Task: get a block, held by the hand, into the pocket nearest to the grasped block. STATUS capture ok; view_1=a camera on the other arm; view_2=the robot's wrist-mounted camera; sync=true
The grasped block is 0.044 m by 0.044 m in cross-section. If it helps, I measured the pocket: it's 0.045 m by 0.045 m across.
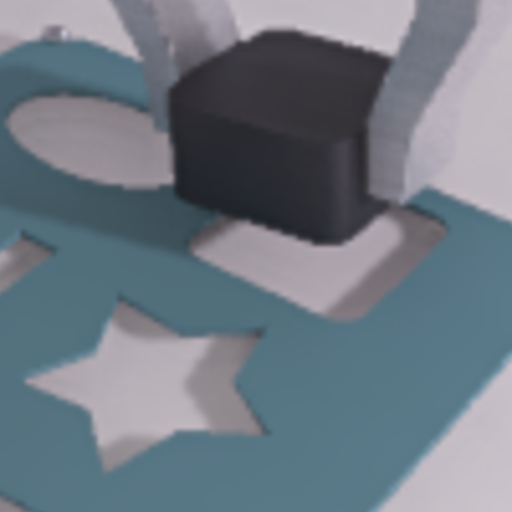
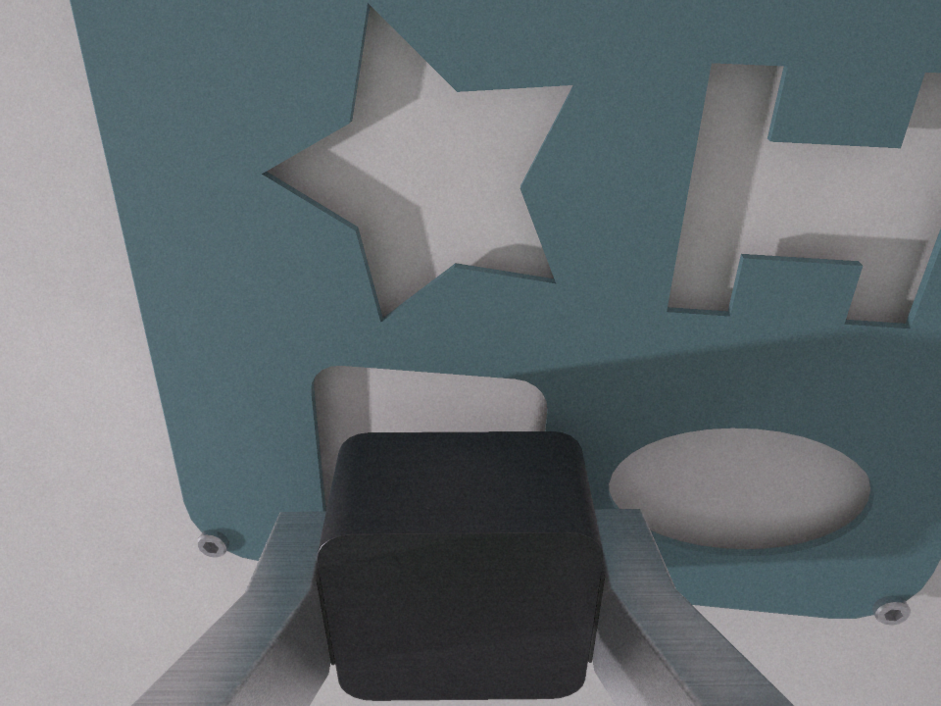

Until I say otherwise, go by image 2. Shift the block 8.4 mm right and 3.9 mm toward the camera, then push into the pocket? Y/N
No. That move goes the wrong way. Swing the block's tail end 7° left and 3° toward the camera, pivoting on its leading end. Shift the block 8.4 mm left and 3.9 mm toward the camera. Then push it straight in.

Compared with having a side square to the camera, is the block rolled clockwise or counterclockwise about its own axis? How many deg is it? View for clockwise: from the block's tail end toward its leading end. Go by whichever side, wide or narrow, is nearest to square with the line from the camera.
0°

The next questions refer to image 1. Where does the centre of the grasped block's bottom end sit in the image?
(305, 180)

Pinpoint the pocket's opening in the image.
(320, 234)

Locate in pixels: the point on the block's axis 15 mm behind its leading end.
(303, 118)

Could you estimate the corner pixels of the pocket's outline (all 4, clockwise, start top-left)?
(175, 246), (293, 152), (458, 224), (351, 328)

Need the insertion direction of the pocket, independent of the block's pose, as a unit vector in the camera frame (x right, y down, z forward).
[-0.11, 0.70, 0.70]

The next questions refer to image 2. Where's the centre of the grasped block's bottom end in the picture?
(461, 519)

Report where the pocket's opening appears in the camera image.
(428, 468)

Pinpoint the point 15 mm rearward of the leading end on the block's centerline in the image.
(461, 583)

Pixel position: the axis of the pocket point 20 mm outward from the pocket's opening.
(410, 540)

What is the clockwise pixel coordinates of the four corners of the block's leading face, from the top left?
(335, 432), (585, 430), (567, 592), (357, 594)

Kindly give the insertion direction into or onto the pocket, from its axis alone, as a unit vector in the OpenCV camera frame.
[0.10, -0.50, 0.86]

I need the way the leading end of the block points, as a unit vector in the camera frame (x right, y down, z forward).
[-0.01, -0.56, 0.83]

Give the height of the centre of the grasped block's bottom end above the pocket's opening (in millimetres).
8.2

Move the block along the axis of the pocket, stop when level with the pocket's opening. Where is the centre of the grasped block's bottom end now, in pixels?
(466, 491)

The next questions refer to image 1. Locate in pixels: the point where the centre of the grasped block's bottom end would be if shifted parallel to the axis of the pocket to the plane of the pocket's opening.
(304, 210)

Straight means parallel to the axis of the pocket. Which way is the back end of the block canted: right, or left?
It's canted left.

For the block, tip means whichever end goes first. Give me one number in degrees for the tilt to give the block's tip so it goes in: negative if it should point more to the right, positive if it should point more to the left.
+4°
